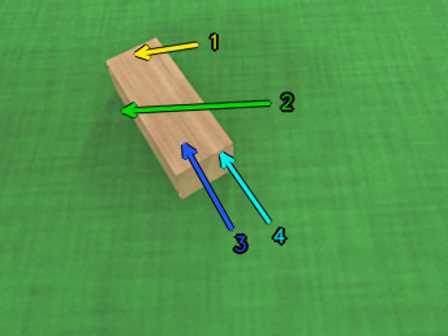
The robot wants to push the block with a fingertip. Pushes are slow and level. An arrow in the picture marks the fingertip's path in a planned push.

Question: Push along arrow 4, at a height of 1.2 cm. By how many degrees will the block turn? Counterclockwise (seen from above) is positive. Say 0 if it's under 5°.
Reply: 0
